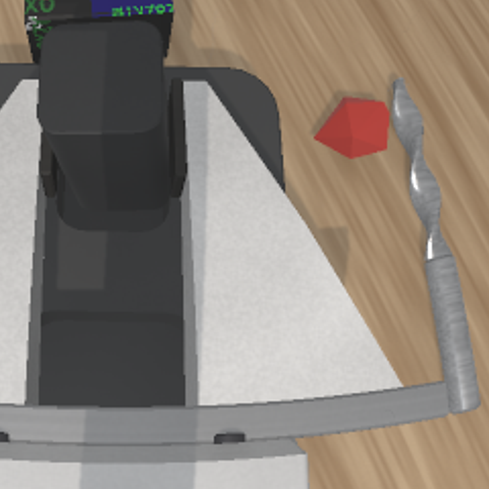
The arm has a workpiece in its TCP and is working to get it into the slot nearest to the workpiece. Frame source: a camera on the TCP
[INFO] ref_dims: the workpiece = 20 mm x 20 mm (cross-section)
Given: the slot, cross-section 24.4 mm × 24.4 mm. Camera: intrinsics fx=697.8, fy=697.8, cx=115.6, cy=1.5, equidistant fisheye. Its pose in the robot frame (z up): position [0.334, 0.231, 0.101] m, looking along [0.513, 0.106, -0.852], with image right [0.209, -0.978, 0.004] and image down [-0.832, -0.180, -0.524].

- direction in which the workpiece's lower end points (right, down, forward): [0.10, 0.55, 0.83]
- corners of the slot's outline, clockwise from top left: (60, 124), (168, 126), (169, 232), (54, 229)
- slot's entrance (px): (113, 177)
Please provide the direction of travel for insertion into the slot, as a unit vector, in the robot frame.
[0.00, 0.00, -1.00]
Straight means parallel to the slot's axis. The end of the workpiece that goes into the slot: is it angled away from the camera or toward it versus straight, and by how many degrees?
Toward the camera, 2°
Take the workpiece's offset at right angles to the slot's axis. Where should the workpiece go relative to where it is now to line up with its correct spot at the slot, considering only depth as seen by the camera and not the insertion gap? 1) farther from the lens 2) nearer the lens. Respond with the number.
2
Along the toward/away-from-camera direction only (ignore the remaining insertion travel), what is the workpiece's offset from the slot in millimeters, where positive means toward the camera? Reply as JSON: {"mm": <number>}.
{"mm": -1.2}
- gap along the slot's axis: 4.4 mm
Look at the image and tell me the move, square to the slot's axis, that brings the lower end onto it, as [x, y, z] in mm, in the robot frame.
[-1.5, 1.9, 0.0]
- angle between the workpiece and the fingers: 87°
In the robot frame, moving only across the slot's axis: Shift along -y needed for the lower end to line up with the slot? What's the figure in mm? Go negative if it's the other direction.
-1.9
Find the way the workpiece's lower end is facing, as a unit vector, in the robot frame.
[-0.01, -0.10, -0.99]
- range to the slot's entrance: 15.4 cm
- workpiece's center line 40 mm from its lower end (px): (102, 83)
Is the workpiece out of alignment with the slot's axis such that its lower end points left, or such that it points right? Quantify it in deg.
right, 6°
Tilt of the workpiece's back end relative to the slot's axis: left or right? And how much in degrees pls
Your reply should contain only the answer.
left, 6°
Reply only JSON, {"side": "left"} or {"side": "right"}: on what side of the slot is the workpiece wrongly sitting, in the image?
{"side": "right"}
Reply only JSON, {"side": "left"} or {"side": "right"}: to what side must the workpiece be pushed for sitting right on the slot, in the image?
{"side": "left"}
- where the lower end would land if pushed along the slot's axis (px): (123, 172)
